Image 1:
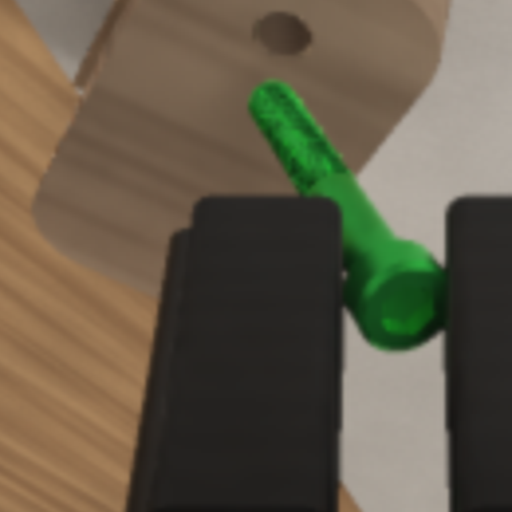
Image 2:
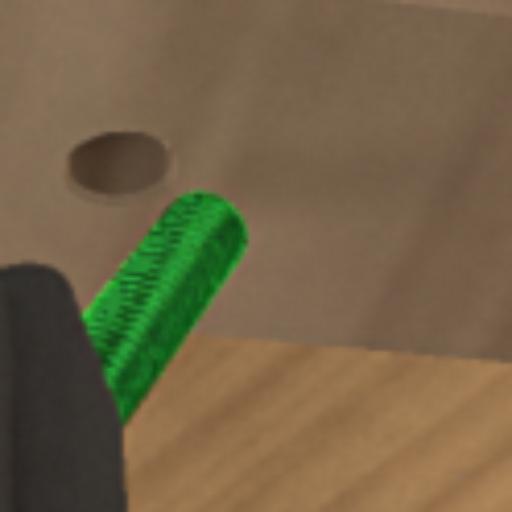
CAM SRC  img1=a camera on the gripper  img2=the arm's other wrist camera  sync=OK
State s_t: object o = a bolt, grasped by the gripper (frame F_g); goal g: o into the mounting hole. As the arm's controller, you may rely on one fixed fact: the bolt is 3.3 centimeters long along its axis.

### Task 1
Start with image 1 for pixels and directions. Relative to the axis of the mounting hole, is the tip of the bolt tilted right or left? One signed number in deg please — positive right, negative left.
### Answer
-20
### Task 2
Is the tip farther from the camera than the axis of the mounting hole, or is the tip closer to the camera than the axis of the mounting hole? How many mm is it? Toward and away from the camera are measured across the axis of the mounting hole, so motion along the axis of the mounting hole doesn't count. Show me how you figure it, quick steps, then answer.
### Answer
Image 1: tip at x=271, y=102, mounting hole at x=282, y=36
Image 2: tip at x=207, y=229, mounting hole at x=120, y=169
Let g be the gap along the axis, d the offset away from image 1's camera, and s the offset to the right in image 1
s ≈ 0.7 mm
In image 1 it looks 5.3 mm out along the axis: 0.68 g + 0.73 d = 5.3
In image 2 it looks 3.5 mm across the axis (right is positive): 0.99 d + 0.1 s = 3.5
Solving: g = 4.1 mm, d = 3.5 mm
Final answer: 3.5 mm farther
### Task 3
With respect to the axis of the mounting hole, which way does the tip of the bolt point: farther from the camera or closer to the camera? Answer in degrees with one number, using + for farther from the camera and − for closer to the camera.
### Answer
28
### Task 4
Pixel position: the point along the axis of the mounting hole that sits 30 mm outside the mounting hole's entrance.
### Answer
x=185, y=340
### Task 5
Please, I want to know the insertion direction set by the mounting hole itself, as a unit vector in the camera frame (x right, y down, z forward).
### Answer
[0.14, -0.63, 0.77]
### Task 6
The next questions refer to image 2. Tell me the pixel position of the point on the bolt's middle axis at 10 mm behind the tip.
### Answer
x=123, y=343
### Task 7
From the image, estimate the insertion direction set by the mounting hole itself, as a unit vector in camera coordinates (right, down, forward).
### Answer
[-0.03, -0.74, 0.67]
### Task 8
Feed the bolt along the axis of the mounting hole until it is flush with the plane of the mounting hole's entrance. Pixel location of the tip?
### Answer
x=198, y=156
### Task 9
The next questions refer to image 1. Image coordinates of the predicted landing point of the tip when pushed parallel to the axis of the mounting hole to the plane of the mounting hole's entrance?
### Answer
x=282, y=68
